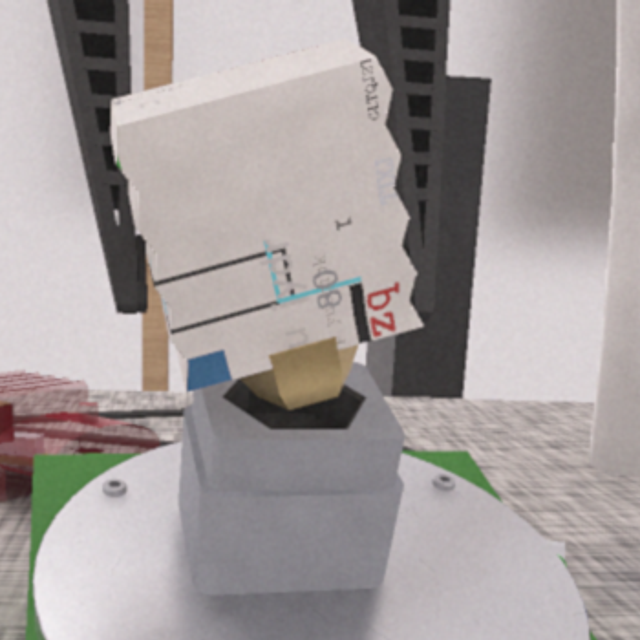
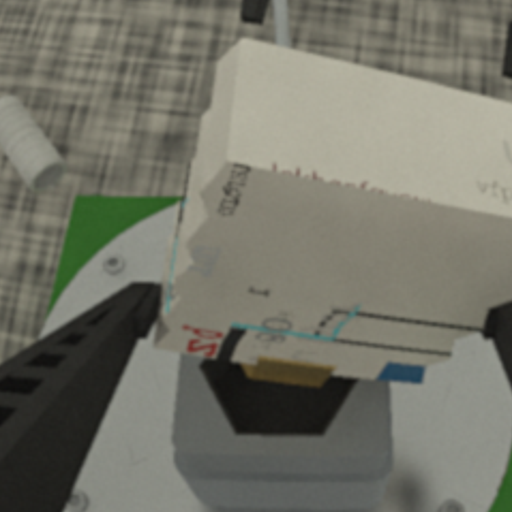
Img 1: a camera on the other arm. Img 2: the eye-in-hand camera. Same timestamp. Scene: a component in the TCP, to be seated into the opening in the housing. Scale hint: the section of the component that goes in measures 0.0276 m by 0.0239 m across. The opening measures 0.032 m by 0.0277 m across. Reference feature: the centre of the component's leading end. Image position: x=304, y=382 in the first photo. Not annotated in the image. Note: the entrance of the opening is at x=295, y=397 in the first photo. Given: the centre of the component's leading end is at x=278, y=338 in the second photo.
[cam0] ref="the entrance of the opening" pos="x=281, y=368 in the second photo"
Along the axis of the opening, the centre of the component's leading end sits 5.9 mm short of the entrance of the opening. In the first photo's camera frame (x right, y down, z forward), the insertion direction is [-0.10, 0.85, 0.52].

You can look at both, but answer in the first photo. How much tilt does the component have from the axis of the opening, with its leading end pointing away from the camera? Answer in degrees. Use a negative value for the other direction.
4.7

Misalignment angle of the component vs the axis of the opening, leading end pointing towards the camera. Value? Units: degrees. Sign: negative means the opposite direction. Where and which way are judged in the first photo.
-4.7

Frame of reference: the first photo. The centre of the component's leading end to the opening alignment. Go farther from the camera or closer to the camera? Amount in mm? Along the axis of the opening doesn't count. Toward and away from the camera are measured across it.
3.9 mm farther

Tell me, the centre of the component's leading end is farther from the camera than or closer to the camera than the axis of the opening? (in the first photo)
closer

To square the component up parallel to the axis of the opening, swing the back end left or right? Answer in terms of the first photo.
right

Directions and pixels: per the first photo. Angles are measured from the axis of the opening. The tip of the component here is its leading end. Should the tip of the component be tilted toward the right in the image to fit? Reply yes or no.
no

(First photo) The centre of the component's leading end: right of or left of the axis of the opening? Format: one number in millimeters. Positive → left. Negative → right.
-1.5

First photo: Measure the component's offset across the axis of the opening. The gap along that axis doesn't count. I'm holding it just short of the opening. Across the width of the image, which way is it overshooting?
To the right.
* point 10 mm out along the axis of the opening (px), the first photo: x=300, y=357
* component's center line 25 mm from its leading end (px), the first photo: x=281, y=280
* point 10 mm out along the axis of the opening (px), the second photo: x=278, y=347
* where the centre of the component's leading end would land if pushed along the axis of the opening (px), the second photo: x=280, y=350
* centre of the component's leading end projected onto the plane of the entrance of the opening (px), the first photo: x=301, y=405
